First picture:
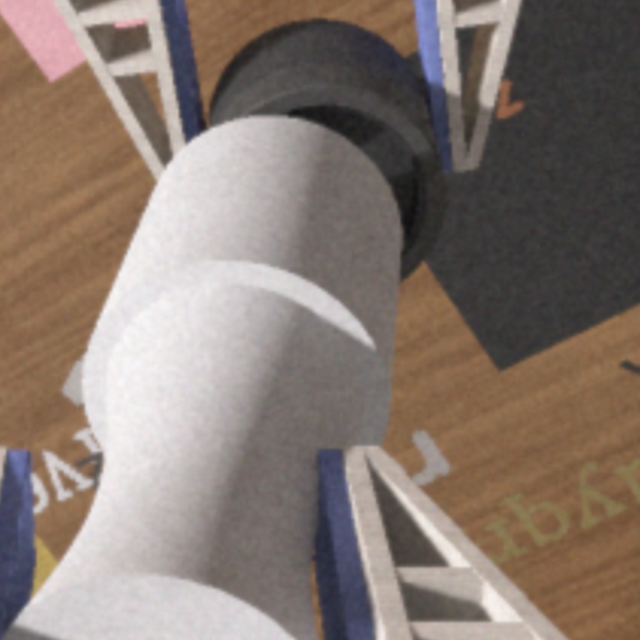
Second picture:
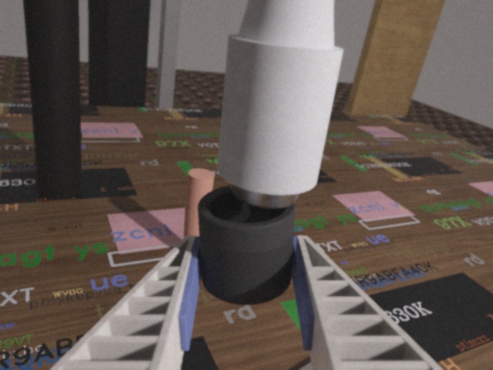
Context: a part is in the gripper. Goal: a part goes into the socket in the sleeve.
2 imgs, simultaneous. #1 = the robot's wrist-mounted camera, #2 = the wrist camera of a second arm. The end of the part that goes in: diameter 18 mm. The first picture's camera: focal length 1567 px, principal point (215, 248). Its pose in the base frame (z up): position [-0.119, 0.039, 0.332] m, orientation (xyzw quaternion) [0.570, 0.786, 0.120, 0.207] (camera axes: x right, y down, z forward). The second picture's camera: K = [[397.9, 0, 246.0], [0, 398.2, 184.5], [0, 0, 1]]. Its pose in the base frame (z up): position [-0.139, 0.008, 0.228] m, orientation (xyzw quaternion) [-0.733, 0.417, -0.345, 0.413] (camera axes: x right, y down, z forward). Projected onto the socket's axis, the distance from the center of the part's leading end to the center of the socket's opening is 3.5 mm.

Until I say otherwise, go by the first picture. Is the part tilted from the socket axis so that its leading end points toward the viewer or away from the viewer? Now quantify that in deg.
0°

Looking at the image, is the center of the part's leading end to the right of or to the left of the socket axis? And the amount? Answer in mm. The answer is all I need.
4.7 mm left

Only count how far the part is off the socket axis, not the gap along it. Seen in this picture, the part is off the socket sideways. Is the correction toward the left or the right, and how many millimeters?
Toward the right, 4.7 mm

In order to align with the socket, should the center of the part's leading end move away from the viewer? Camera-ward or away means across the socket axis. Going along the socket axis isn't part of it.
Yes

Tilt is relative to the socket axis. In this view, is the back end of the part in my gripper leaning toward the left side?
Yes

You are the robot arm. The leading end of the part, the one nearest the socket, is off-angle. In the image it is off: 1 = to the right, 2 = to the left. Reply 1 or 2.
1
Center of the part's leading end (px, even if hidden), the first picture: (279, 210)
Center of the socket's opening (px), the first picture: (323, 202)
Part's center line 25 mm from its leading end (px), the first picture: (252, 324)
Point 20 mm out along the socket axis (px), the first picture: (331, 285)
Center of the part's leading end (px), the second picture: (264, 193)
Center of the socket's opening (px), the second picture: (246, 203)
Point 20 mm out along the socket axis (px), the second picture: (246, 131)
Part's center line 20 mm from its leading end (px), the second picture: (274, 119)
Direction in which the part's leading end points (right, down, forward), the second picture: [-0.11, 0.91, 0.41]
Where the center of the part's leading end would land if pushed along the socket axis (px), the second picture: (263, 205)
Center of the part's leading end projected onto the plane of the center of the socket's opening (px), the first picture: (279, 197)

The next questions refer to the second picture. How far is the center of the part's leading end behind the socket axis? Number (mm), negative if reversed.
-1.1

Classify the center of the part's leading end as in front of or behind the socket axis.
In front

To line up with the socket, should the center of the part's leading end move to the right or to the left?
Left

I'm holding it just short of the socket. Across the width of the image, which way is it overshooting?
To the right.
